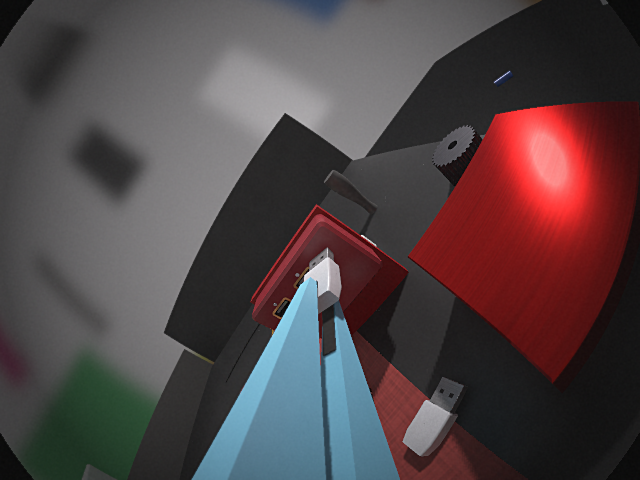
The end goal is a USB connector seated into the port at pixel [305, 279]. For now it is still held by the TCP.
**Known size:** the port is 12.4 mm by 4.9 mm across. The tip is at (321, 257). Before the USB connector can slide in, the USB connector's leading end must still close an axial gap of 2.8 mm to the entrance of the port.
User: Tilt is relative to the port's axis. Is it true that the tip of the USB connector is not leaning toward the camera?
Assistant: No
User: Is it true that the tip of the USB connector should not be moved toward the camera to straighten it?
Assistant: Yes
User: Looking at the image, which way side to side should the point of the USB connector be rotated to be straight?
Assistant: Left
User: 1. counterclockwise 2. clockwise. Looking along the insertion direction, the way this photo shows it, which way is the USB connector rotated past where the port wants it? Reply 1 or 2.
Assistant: 2
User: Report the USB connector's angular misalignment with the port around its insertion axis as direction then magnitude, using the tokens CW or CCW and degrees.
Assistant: CW 10
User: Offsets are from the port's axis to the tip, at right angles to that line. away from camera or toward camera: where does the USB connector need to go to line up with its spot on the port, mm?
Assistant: away from camera, 13 mm
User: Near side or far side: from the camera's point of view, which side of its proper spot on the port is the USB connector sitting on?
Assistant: Near side
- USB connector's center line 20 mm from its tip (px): (321, 282)
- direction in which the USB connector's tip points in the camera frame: [0.00, -0.46, 0.89]
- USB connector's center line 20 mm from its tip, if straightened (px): (325, 275)
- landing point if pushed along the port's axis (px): (320, 255)
